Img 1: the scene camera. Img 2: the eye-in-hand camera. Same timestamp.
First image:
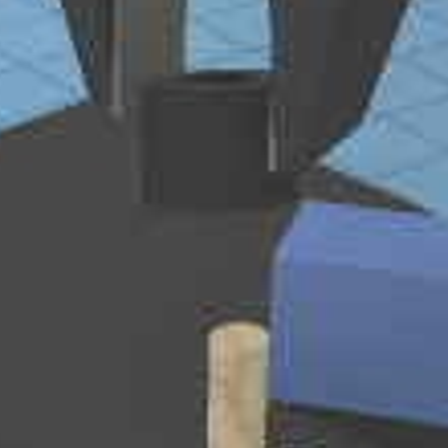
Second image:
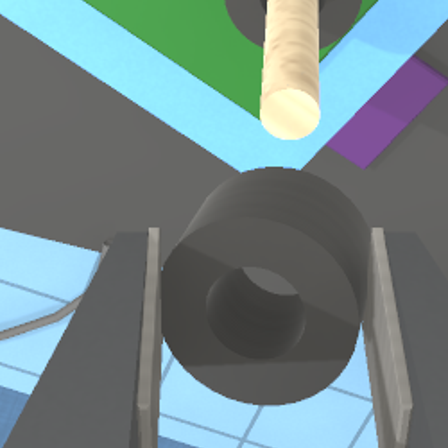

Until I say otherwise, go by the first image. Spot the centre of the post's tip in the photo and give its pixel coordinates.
(239, 336)
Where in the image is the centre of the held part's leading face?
(220, 198)
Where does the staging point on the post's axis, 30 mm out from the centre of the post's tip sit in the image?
(247, 117)
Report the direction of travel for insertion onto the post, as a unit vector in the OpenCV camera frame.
[0.03, 0.80, 0.60]
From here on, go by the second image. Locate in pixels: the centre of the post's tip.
(289, 114)
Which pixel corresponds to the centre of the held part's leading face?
(282, 253)
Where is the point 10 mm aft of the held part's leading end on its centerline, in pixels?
(264, 294)
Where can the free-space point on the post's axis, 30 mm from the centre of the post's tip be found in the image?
(286, 268)
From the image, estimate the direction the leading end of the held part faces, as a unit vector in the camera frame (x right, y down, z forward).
[0.24, -0.28, 0.93]
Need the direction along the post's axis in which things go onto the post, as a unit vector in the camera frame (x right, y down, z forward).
[0.07, -0.50, 0.87]
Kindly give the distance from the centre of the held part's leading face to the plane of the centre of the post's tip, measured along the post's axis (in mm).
21.1 mm
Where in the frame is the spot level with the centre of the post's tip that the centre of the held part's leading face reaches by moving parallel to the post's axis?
(285, 148)
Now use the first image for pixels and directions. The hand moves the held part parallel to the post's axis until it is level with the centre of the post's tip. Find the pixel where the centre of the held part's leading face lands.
(215, 351)
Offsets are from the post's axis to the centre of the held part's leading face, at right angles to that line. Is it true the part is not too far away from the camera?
Yes
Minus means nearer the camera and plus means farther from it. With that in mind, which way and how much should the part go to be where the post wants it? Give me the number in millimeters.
+4.1 mm
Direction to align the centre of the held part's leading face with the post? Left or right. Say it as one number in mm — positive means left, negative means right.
-3.0
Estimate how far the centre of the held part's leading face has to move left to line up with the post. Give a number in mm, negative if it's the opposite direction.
-3.0
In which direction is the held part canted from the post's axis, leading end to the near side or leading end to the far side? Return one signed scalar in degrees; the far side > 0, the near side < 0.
-16
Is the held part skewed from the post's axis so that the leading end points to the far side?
no
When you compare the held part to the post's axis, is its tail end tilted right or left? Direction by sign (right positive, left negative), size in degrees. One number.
-2
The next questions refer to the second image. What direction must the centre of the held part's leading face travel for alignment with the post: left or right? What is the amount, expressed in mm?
right, 0.5 mm
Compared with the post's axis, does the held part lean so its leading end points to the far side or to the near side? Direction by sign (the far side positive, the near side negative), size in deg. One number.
13
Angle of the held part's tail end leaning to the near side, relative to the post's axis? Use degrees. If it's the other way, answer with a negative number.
13
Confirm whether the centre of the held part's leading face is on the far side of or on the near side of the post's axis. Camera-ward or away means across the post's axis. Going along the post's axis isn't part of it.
far side
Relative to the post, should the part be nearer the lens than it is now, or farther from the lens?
Nearer
